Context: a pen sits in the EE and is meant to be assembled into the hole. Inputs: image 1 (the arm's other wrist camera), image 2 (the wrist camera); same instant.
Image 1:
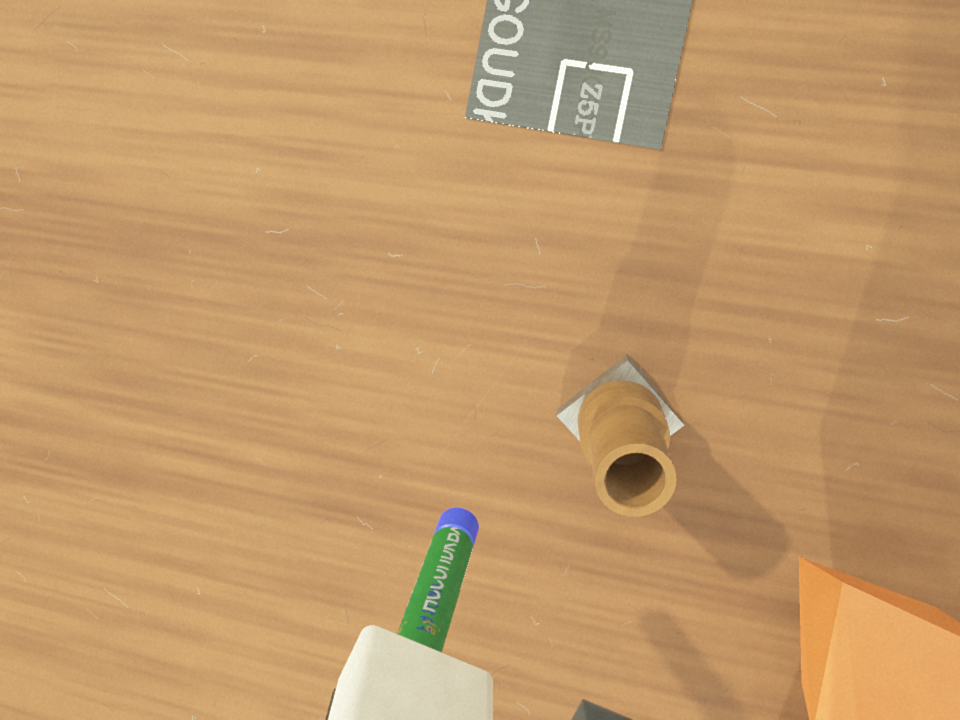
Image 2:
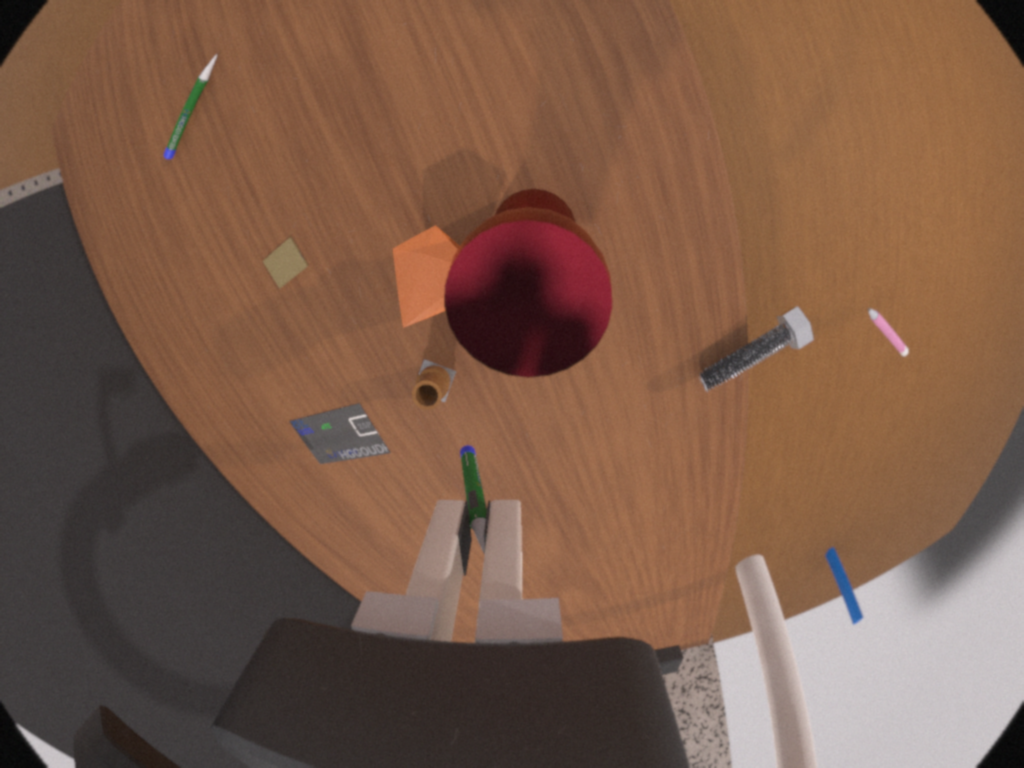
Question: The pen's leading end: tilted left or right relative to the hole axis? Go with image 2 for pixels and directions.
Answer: Left

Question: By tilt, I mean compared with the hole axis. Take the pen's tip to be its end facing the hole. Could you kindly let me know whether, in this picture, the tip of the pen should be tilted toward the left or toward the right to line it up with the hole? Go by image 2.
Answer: The tip should be tilted toward the right.

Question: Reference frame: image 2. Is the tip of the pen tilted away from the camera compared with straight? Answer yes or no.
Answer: no

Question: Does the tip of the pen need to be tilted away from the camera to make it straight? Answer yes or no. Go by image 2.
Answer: yes

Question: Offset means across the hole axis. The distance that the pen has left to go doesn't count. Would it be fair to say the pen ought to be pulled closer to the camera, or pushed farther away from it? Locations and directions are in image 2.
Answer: pulled

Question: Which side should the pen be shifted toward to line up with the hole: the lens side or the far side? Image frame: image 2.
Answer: the lens side

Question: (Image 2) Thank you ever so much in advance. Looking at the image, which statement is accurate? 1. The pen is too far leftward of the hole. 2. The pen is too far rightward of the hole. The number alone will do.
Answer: 2

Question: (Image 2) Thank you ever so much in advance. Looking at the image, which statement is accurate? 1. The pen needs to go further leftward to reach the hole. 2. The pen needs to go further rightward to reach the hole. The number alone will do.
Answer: 1

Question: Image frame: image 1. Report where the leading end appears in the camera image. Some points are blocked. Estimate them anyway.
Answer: x=459, y=522

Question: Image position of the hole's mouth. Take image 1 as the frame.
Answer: x=635, y=480

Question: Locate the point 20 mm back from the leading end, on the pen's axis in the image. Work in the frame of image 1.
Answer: x=442, y=575

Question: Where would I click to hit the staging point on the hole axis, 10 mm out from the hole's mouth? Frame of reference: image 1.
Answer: x=640, y=500

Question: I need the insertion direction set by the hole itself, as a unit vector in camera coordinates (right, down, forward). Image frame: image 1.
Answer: [0.04, -0.33, 0.94]

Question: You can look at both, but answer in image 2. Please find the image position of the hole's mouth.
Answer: x=426, y=395

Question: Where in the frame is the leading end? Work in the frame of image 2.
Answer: x=467, y=451

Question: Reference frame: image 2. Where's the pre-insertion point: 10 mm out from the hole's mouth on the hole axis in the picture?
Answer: x=424, y=400

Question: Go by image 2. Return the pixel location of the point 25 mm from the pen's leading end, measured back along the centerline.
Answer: x=471, y=473

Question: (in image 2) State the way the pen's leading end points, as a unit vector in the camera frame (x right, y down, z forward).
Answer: [-0.18, -0.33, 0.93]

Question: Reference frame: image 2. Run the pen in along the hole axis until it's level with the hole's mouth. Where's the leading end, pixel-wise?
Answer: x=468, y=444

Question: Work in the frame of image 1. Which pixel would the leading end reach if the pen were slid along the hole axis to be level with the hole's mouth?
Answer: x=461, y=503

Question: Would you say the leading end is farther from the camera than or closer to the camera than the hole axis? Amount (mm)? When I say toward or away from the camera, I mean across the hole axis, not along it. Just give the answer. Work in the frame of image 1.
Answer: 3.6 mm farther
